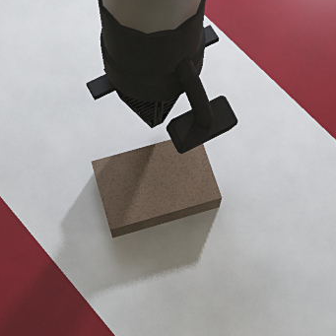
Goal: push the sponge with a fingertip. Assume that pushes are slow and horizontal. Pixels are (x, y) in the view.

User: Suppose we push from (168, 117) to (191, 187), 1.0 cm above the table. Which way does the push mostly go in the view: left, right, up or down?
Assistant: down

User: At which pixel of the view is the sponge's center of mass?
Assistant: (155, 184)

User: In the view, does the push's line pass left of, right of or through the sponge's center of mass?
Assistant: Right of it

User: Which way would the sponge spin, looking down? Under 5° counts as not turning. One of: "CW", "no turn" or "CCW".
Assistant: CW
